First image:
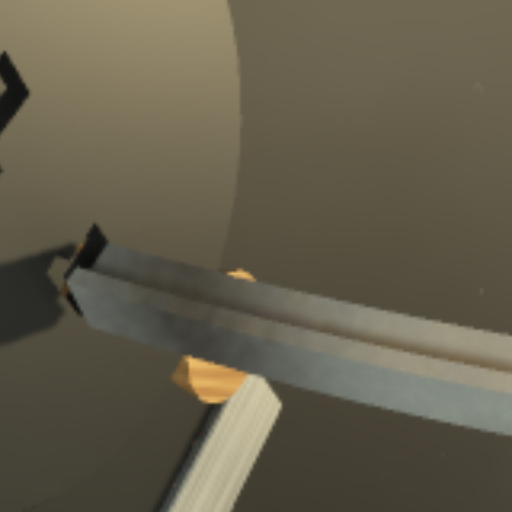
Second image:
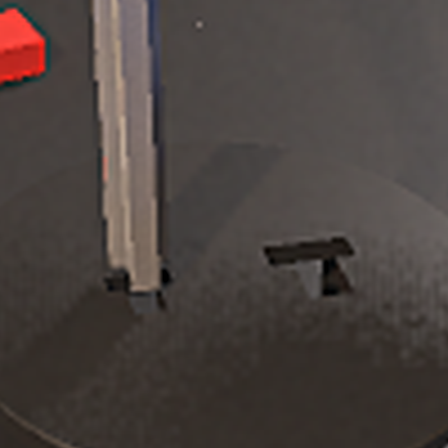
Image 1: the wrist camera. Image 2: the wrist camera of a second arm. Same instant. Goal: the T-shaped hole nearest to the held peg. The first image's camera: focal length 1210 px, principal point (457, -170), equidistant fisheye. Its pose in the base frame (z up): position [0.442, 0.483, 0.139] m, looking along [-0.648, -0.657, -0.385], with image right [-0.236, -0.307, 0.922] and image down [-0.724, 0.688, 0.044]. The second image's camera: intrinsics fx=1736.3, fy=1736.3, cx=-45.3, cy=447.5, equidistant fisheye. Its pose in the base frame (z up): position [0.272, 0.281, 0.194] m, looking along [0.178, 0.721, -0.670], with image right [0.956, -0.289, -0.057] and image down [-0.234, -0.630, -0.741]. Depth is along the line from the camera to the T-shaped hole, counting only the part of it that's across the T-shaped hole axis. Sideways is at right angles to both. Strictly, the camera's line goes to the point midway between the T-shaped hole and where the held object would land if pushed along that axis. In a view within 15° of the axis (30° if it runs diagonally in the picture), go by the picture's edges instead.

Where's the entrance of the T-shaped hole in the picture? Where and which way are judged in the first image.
(83, 264)
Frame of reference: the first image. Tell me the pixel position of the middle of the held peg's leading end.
(93, 277)
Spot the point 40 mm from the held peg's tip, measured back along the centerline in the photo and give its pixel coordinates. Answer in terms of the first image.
(450, 367)
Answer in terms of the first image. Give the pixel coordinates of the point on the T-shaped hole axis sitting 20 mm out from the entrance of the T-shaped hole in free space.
(238, 309)
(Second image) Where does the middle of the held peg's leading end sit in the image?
(142, 273)
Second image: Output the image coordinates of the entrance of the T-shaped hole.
(143, 292)
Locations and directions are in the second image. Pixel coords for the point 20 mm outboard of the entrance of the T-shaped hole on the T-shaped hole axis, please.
(145, 163)
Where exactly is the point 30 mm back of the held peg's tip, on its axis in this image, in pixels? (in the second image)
(132, 80)
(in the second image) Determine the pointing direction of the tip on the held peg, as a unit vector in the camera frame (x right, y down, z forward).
[0.11, 0.71, 0.70]
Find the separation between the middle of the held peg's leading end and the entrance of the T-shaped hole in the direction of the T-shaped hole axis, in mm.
2.2 mm
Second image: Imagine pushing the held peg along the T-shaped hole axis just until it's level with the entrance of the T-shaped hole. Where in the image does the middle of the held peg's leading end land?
(141, 287)
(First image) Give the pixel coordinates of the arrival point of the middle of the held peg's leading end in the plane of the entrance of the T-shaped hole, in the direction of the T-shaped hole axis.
(77, 272)
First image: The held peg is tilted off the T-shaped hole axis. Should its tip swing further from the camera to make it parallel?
yes
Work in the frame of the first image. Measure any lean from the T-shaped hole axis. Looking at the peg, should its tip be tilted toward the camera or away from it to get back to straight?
away
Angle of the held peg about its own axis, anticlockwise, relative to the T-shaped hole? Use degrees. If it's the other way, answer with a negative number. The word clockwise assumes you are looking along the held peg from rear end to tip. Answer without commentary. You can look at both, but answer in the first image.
-6
